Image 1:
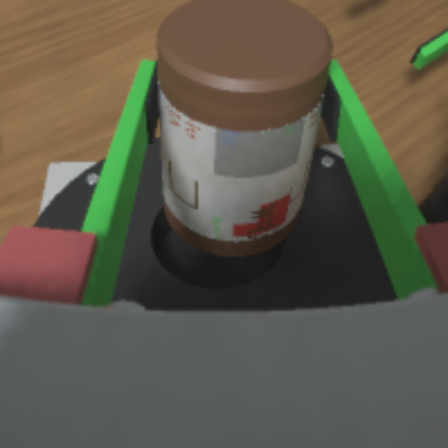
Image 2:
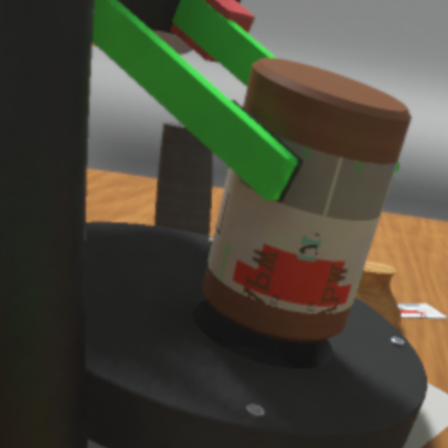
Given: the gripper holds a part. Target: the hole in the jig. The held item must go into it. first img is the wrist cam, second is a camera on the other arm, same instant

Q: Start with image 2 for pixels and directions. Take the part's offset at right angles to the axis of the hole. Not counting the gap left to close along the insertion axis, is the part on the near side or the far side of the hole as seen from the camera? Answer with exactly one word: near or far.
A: near

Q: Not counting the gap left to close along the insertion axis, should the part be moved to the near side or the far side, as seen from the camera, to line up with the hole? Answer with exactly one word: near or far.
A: far

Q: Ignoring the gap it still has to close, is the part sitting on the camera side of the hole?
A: Yes

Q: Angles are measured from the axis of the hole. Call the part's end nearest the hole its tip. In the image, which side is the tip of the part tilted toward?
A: Right
